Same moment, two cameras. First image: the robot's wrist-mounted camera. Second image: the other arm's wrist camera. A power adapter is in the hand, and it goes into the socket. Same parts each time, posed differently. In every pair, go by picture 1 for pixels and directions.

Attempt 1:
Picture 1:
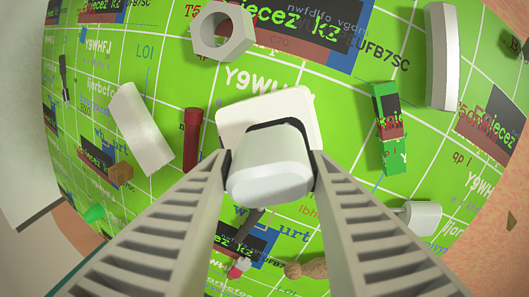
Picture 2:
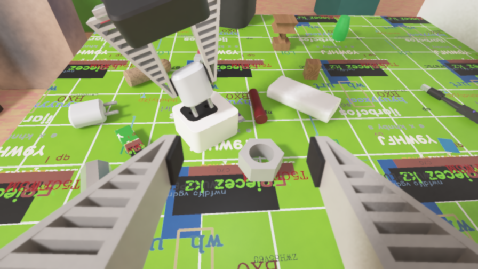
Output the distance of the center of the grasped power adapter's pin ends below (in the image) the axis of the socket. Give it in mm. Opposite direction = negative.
-10.3
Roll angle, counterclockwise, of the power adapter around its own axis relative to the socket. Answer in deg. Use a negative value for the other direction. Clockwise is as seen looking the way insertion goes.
-3
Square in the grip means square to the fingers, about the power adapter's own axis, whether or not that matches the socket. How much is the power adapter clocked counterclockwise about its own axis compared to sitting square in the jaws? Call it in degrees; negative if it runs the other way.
15
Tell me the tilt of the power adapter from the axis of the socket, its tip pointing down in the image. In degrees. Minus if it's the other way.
-10
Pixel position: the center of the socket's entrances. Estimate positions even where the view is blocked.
(276, 145)

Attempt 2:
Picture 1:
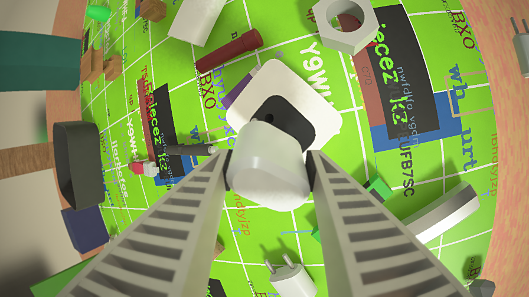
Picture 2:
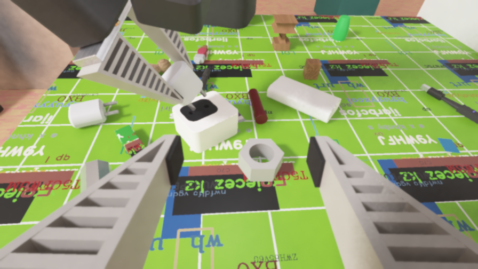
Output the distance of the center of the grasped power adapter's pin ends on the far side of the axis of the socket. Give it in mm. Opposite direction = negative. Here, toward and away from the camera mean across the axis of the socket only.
4.3
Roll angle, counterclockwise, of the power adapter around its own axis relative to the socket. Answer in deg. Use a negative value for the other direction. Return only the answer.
7
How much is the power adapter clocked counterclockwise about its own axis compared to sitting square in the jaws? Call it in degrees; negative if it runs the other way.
-31
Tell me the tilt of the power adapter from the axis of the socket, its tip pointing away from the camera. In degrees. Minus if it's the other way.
16
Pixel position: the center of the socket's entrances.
(280, 129)
